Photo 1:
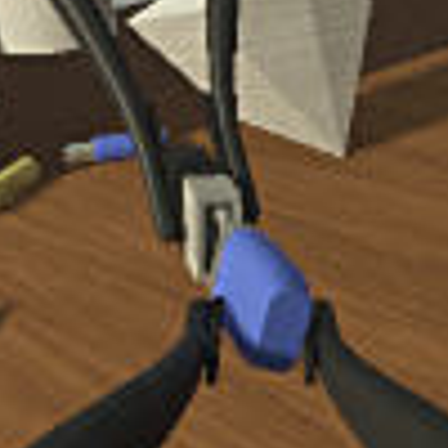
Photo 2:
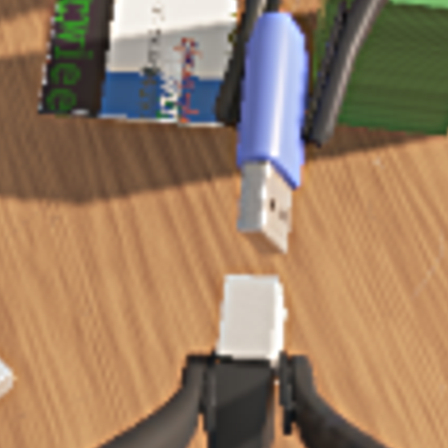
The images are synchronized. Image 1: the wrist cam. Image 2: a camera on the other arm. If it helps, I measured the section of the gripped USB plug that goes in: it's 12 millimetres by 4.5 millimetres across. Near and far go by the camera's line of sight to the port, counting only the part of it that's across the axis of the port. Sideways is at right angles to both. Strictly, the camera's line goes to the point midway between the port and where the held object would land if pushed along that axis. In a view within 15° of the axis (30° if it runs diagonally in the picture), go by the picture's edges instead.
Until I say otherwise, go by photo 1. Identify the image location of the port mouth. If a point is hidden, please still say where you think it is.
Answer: (218, 237)
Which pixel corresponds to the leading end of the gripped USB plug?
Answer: (227, 255)
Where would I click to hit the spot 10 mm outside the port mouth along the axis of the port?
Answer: (229, 255)
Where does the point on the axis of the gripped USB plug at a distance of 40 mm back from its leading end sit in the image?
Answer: (283, 331)
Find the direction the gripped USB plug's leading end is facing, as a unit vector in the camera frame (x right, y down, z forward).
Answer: [-0.22, -0.19, 0.96]
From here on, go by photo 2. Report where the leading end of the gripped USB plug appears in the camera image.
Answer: (262, 243)
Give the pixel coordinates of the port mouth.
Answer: (256, 293)
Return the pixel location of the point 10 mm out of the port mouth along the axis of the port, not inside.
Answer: (262, 236)
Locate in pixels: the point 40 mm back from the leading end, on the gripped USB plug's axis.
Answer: (280, 30)
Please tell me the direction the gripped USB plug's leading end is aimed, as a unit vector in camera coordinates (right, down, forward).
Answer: [-0.08, 0.94, -0.33]
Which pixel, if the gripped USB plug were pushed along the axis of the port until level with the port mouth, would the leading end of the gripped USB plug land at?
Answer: (257, 294)
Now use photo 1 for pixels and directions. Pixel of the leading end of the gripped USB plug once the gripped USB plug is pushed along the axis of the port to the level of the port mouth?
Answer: (218, 239)
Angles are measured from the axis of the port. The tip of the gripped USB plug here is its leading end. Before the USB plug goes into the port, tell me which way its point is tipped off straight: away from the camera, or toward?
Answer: Away
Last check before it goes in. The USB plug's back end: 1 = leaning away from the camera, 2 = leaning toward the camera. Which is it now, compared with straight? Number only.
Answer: 2
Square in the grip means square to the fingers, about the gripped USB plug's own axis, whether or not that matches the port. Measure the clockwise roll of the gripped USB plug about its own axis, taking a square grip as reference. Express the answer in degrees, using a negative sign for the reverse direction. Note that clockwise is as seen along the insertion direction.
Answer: 14
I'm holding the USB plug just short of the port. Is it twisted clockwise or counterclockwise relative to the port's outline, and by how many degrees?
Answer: Clockwise, 16 degrees.
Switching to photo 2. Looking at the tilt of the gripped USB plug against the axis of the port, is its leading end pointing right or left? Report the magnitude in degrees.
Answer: Right, 1°
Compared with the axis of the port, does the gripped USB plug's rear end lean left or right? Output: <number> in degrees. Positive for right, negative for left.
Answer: -1
